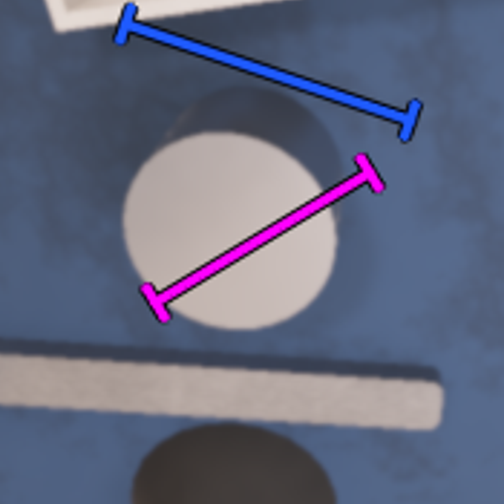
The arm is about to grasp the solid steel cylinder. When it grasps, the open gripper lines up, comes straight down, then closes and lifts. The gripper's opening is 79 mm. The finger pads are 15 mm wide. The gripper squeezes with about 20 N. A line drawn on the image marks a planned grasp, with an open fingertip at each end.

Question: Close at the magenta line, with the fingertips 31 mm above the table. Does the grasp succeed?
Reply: Yes
